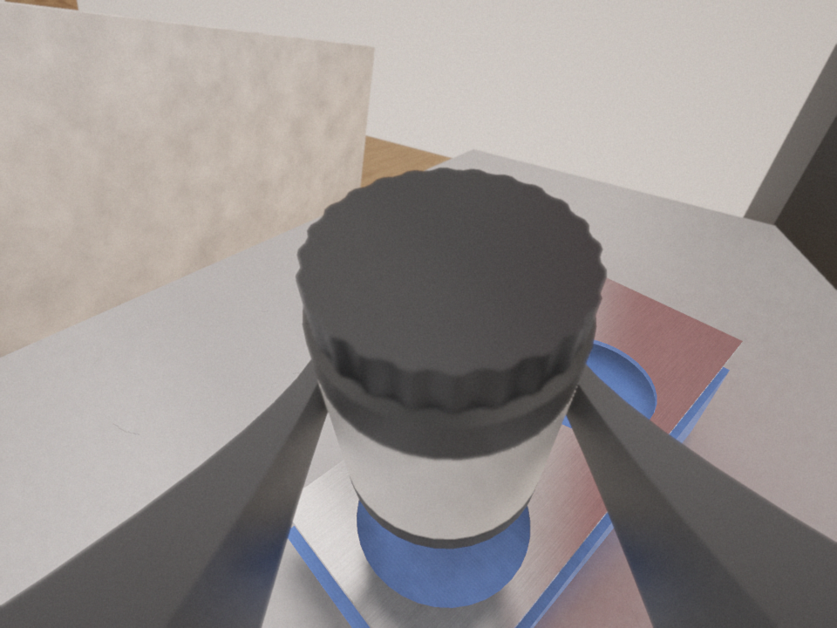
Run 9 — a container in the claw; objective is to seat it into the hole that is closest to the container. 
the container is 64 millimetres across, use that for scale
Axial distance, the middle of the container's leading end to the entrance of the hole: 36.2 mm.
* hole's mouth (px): [443, 511]
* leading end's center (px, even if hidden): [442, 449]
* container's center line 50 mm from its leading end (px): [445, 361]
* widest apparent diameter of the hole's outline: 176 px
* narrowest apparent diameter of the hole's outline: 165 px
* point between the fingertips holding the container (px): [444, 373]
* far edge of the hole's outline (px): [448, 440]
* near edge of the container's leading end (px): [435, 543]
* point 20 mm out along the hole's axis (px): [445, 482]
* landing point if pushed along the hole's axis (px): [438, 505]

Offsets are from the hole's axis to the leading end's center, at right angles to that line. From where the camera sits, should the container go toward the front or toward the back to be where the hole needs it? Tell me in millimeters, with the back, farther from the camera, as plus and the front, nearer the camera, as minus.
-2 mm

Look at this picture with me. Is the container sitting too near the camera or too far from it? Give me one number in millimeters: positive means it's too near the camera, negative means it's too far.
-2 mm

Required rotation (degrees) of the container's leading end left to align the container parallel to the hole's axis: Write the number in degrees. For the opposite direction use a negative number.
1

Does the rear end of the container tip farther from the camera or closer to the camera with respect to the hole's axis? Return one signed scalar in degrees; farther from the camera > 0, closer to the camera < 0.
-9

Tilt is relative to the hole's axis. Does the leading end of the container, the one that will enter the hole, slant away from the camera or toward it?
away
